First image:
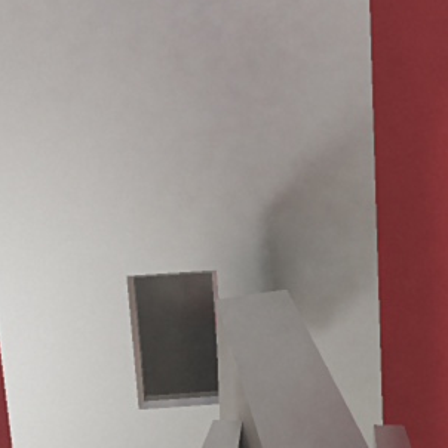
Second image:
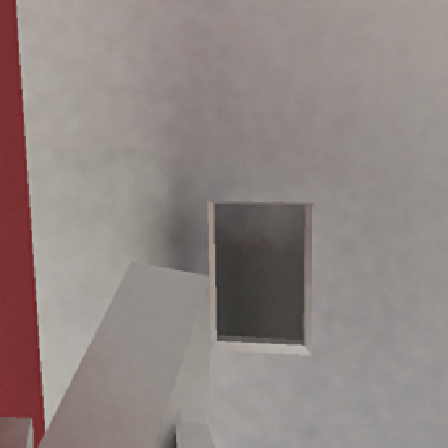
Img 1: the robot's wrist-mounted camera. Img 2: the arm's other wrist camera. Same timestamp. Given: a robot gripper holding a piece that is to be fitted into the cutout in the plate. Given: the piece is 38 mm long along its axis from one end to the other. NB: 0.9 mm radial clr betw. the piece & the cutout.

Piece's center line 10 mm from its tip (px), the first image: (268, 399)
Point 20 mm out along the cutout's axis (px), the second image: (274, 390)
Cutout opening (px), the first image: (177, 340)
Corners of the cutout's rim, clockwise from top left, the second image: (214, 206), (306, 208), (305, 349), (216, 344)
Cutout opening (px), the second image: (260, 278)
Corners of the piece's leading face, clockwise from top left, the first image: (223, 302), (275, 294), (278, 402), (227, 411)

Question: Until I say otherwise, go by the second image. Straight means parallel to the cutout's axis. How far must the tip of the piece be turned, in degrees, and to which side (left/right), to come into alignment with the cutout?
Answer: 12 degrees, left
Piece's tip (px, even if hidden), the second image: (172, 328)
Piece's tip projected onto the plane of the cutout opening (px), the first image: (251, 321)
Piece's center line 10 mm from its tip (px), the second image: (150, 386)
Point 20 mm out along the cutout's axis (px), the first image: (159, 443)
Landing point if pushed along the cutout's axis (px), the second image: (174, 291)

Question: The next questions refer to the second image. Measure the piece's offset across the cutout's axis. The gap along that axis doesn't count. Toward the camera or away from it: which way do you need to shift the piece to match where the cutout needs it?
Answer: Toward

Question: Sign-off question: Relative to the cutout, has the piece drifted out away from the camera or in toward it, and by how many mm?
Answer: Out away from the camera, 2.2 mm
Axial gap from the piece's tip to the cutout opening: 7.5 mm
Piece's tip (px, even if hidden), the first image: (251, 353)

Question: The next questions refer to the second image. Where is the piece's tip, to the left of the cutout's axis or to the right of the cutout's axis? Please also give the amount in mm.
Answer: 10.9 mm left

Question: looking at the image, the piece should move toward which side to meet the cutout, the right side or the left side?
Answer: the right side

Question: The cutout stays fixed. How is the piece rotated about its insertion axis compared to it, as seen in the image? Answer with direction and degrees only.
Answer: clockwise 2 degrees

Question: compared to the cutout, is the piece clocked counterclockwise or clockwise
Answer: clockwise

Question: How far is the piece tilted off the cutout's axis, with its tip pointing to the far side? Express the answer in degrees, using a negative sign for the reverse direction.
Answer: -2

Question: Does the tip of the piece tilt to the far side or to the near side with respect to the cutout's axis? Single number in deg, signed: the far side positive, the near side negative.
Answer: -2
